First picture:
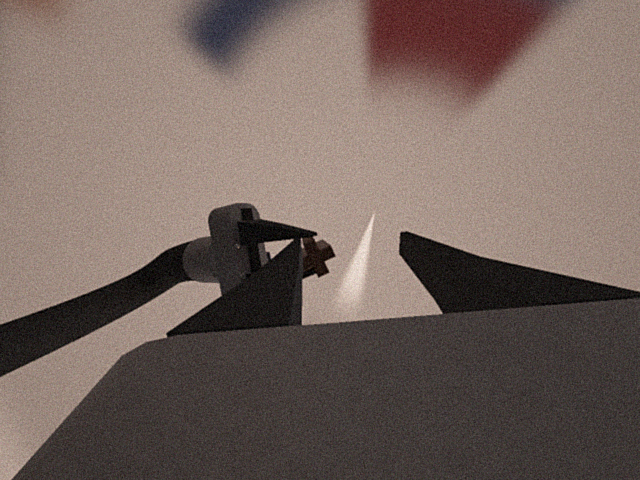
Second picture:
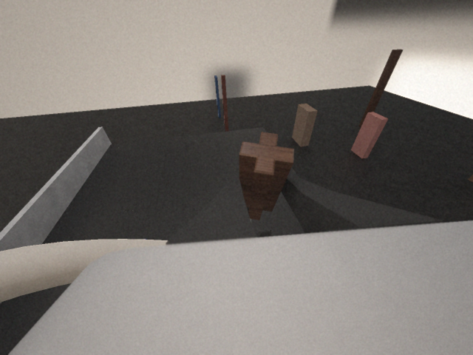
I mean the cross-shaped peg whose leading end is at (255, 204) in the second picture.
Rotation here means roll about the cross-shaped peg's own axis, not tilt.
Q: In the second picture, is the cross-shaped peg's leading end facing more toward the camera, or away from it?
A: away

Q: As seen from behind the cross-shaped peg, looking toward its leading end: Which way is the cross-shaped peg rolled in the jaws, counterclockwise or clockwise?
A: clockwise

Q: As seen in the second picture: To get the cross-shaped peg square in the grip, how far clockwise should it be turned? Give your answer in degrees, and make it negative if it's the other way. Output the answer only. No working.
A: -16
